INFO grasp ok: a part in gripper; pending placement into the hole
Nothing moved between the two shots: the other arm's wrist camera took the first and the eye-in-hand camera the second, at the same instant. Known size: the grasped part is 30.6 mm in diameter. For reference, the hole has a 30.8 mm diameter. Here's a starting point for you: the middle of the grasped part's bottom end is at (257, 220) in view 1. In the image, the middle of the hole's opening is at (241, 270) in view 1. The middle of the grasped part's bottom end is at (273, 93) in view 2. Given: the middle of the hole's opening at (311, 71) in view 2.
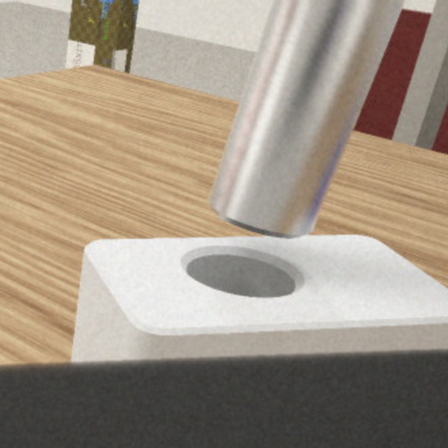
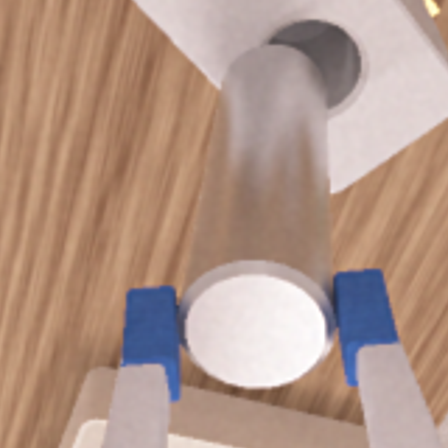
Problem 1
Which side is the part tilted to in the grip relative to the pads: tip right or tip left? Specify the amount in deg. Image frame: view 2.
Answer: 5° right

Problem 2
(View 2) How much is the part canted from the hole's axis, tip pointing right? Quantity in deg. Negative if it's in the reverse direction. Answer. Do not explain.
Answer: +5

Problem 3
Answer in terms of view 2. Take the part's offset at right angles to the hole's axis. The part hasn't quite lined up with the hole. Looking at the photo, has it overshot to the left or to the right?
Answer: It has overshot to the left.

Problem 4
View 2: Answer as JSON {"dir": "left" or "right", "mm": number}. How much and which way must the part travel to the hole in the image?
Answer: {"dir": "right", "mm": 11.9}

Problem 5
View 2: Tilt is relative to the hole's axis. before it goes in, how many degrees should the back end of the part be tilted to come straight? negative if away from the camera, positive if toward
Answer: -7°

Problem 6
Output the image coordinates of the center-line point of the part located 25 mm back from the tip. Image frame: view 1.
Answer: (289, 133)

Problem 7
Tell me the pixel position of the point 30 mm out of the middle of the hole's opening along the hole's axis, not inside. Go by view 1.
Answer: (266, 165)

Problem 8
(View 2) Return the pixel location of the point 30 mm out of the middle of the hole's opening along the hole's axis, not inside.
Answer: (321, 123)

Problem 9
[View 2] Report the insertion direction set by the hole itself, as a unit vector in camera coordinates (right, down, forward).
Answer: [-0.07, -0.66, 0.75]

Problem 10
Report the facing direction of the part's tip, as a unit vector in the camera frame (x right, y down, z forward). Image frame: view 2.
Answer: [0.03, -0.58, 0.81]

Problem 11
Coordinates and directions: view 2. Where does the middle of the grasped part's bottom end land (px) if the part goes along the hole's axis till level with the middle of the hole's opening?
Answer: (270, 75)

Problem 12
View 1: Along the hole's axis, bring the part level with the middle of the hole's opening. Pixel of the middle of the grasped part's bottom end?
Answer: (249, 255)

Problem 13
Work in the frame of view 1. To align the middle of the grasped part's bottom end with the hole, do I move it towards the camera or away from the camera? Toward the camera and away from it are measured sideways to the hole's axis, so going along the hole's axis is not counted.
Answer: towards

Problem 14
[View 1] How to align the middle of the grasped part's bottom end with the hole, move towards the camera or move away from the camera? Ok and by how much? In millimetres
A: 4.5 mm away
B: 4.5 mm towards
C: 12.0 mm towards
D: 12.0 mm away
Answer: C

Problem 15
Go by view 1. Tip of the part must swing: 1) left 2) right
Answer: 2
